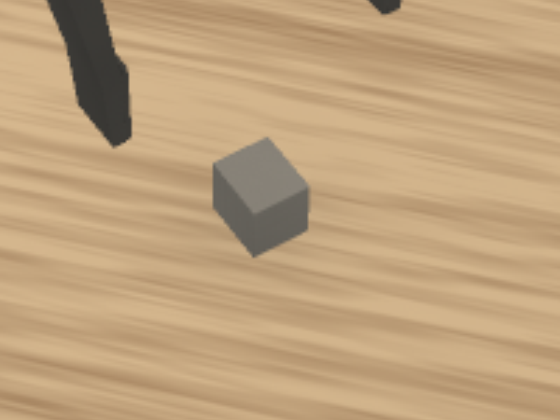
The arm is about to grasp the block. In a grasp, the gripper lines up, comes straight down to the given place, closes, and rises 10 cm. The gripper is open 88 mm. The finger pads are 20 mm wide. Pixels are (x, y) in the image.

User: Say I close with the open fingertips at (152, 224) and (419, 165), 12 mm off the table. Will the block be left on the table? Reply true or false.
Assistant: false
